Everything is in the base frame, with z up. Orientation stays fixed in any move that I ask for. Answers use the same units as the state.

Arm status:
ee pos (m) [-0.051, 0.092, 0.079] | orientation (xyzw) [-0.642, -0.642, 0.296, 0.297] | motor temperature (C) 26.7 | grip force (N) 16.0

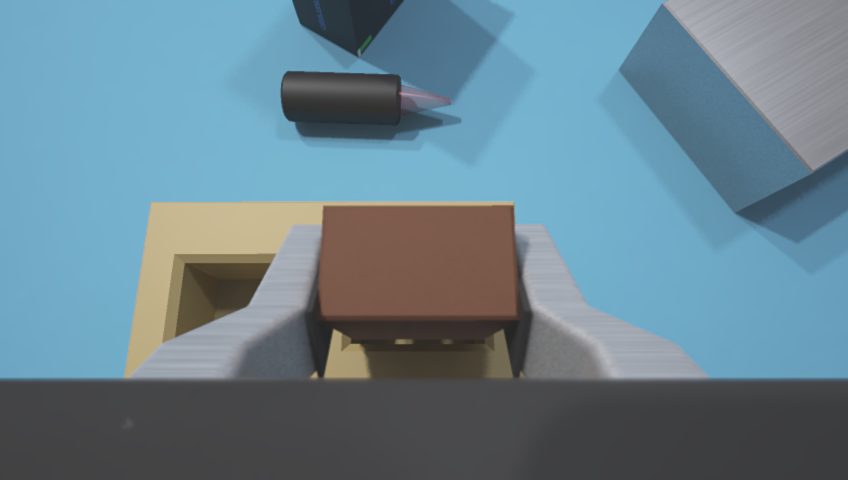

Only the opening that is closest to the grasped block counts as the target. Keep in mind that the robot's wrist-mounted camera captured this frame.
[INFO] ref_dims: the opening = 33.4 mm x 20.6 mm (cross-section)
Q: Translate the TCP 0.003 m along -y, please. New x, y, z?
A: [-0.051, 0.089, 0.079]
